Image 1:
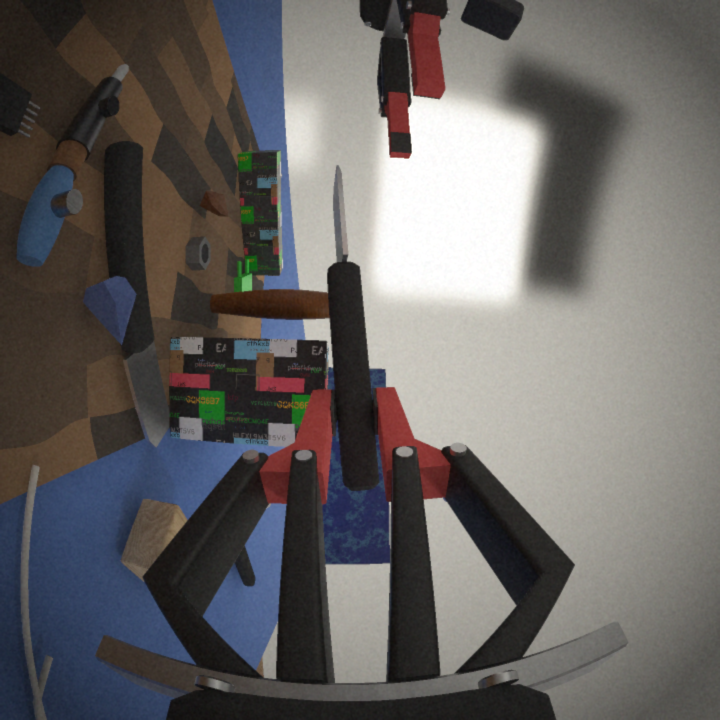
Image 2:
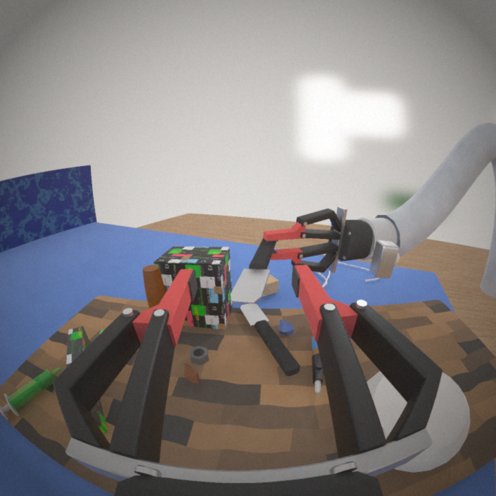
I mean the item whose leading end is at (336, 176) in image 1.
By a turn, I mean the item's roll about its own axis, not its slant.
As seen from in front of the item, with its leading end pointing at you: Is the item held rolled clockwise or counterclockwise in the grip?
counterclockwise

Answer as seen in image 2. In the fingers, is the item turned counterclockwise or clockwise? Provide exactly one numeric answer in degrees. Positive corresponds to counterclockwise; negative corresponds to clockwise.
+8

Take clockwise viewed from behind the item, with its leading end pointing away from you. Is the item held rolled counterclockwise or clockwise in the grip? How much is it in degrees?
clockwise, 8°
